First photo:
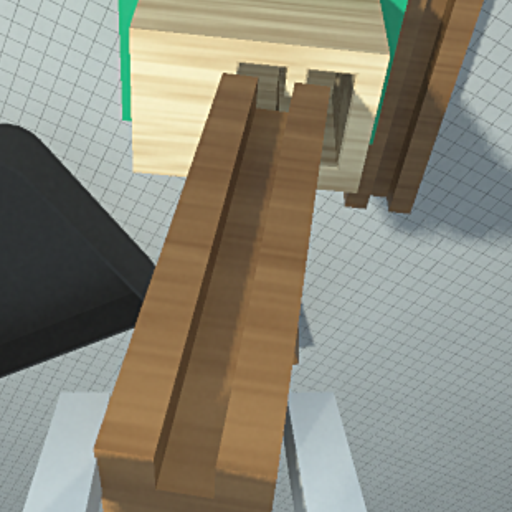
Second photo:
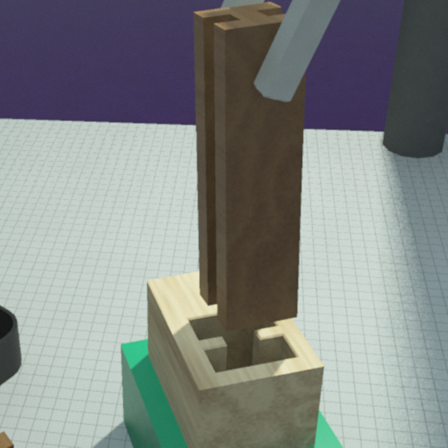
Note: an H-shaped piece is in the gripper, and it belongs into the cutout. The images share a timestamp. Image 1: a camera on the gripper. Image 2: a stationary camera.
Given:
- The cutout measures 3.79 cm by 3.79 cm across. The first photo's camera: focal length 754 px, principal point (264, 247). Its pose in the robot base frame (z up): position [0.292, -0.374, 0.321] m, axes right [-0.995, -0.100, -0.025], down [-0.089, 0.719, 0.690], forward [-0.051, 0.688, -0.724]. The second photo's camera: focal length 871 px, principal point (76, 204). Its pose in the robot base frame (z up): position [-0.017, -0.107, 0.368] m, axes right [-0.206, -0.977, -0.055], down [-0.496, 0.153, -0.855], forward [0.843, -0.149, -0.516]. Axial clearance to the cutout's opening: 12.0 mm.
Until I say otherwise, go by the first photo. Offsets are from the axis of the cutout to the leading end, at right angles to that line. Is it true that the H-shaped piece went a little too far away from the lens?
No
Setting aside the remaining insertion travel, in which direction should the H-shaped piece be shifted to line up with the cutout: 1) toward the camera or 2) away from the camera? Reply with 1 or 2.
2
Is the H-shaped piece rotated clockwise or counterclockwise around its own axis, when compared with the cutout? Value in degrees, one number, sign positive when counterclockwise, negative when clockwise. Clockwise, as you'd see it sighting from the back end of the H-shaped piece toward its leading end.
2
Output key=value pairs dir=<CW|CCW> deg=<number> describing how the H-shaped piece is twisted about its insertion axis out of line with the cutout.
dir=CCW deg=2
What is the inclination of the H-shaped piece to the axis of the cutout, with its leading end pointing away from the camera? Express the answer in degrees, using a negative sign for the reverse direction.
1
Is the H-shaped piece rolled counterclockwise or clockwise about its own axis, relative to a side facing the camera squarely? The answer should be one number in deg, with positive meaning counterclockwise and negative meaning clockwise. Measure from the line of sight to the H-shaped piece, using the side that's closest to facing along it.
6
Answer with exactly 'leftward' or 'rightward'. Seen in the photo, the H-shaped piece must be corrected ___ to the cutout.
rightward
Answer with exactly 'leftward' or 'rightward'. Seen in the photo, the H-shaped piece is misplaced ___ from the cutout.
leftward
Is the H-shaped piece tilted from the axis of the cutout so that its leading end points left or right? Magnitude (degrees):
Right, 6°
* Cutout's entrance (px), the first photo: (290, 119)
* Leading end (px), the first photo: (272, 125)
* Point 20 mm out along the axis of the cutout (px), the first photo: (291, 154)
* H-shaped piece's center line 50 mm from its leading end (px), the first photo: (249, 226)
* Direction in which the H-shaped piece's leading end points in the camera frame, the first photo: [0.13, -0.68, 0.73]
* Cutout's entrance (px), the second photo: (240, 336)
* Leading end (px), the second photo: (247, 305)
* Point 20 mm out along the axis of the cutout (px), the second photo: (242, 302)
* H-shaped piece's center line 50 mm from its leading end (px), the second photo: (247, 206)
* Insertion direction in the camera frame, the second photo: [0.06, 0.85, 0.52]
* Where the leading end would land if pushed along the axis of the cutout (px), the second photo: (245, 326)
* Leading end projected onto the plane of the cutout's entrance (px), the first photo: (272, 104)
